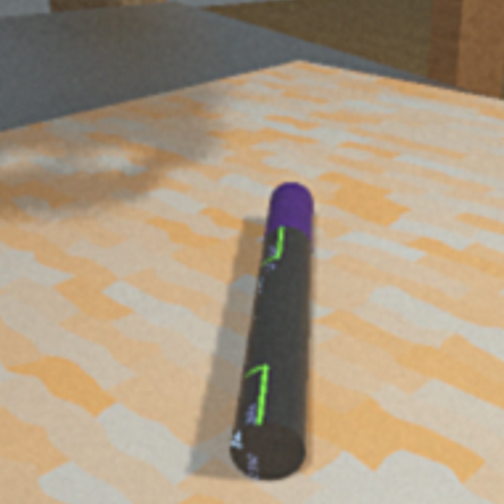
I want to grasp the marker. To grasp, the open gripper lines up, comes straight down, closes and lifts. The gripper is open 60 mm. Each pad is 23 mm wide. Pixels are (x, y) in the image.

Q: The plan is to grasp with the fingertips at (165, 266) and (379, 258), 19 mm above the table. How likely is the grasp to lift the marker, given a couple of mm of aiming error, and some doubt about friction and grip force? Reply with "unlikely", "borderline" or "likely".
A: unlikely
